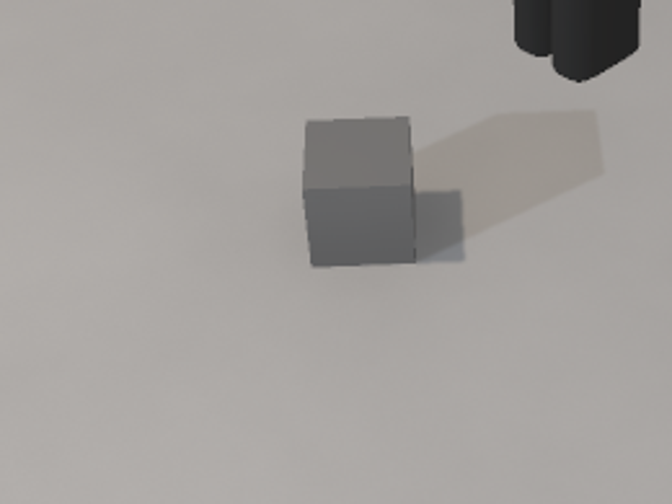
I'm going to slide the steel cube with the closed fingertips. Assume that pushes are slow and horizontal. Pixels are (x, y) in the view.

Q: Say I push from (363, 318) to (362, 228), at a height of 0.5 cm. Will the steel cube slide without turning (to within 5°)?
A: Yes.

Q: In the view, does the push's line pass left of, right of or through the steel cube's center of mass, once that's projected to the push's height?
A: Through it

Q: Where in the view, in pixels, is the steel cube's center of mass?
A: (360, 191)
